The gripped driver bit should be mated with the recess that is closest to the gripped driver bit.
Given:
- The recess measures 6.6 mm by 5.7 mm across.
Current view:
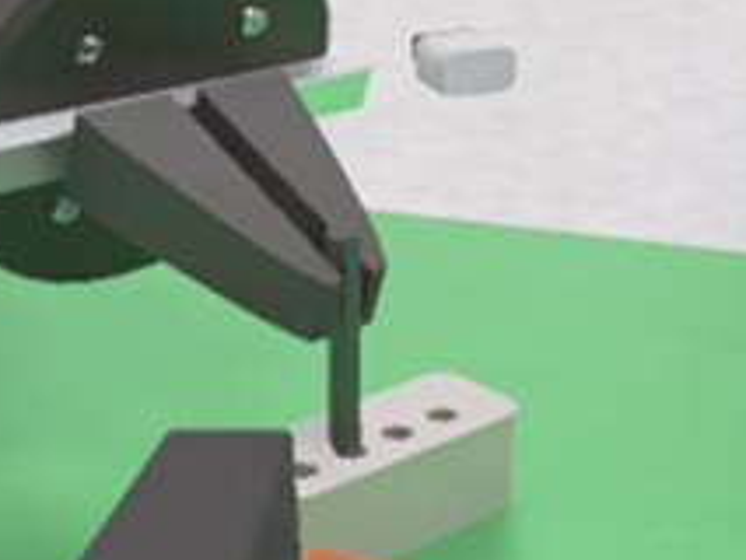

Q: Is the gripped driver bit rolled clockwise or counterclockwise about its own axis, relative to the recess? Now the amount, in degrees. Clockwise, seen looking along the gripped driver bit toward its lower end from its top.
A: Hard to tell from this view: probably between 26° clockwise and 20° counterclockwise. A closer look or another angle would help.
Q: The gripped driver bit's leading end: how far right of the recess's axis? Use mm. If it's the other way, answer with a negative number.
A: -1.0
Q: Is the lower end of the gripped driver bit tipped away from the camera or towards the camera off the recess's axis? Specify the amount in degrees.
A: 0°
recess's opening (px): [350, 451]
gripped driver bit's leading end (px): [344, 444]
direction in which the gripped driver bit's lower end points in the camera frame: [-0.04, 0.92, 0.39]
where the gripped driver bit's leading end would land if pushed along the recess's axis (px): [345, 453]
